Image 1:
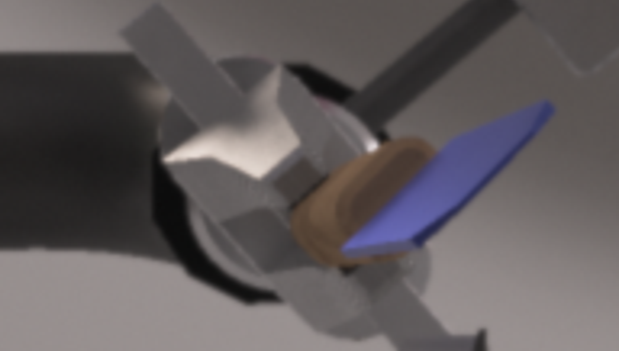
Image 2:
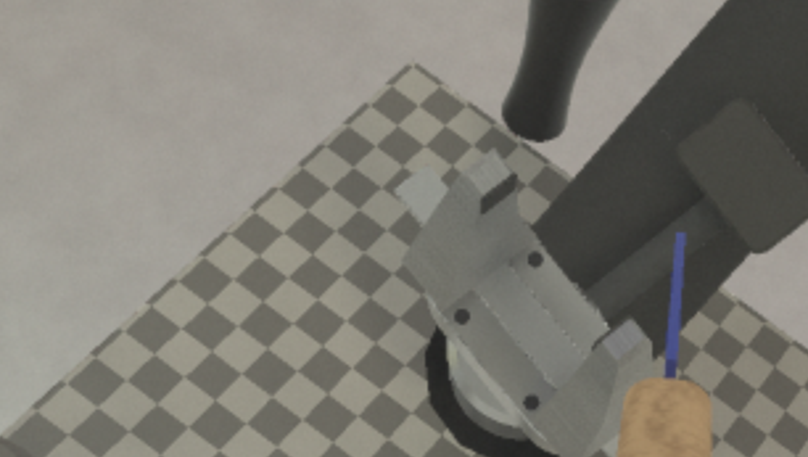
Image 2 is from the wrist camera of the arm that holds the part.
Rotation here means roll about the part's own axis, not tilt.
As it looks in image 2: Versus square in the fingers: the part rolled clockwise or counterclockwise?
clockwise

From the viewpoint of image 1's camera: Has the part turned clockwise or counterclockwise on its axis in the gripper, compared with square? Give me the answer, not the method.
counterclockwise

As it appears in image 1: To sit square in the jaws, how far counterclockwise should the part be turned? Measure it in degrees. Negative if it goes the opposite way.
-4
